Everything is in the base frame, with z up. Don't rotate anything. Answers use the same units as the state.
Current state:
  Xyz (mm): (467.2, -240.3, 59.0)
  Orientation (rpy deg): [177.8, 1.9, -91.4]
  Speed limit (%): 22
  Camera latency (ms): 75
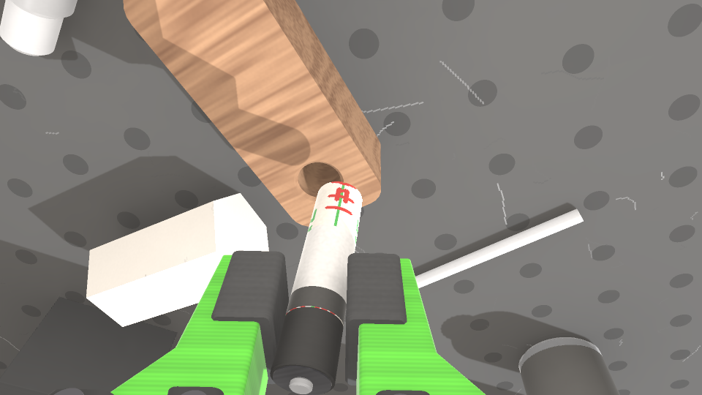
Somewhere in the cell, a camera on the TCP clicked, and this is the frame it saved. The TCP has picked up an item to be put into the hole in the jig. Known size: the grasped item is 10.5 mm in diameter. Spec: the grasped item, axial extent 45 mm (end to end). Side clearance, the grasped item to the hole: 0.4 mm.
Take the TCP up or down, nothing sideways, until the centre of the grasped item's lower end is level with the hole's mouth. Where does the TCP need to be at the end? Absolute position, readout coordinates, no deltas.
(467.2, -240.3, 47.0)
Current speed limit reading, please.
22%
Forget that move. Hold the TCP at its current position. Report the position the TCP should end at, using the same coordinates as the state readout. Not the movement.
(467.2, -240.3, 59.0)
